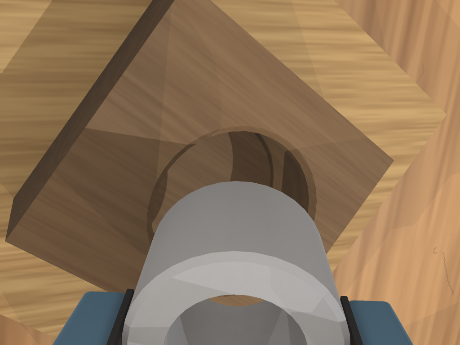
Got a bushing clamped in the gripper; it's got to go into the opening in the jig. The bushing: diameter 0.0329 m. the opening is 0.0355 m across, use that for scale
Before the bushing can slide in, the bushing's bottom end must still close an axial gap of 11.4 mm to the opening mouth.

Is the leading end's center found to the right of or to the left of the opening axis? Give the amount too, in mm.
4 mm left
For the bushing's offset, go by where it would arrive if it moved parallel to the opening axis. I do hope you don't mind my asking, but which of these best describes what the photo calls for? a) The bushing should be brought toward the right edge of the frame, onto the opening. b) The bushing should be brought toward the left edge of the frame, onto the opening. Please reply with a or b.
a
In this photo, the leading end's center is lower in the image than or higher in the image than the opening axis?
Lower
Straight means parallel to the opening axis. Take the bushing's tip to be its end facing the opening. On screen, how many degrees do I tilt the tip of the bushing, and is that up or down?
4.6°, down
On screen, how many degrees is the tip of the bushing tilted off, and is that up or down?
4.6°, up
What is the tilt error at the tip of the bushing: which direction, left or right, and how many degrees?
Right, 20.7°
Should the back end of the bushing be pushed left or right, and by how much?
Right, 20.7°
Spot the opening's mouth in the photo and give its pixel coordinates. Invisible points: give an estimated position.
[236, 215]
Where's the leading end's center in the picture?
[237, 261]
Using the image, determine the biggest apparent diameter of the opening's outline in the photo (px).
168
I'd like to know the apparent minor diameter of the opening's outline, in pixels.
147
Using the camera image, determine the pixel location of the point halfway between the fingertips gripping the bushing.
[236, 314]
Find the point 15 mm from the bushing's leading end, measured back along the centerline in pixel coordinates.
[236, 309]
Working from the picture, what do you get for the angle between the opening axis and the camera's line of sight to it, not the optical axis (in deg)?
29.1
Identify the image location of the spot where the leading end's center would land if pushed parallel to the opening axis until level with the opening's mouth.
[218, 238]
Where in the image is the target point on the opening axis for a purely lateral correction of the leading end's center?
[257, 235]
